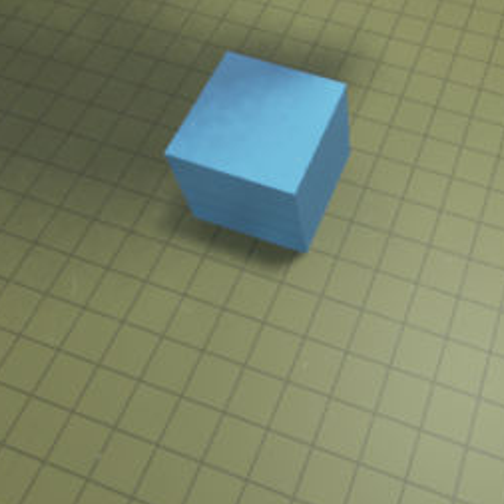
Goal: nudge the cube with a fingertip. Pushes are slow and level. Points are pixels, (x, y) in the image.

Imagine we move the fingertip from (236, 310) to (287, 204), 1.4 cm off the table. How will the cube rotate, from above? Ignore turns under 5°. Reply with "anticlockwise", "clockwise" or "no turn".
anticlockwise
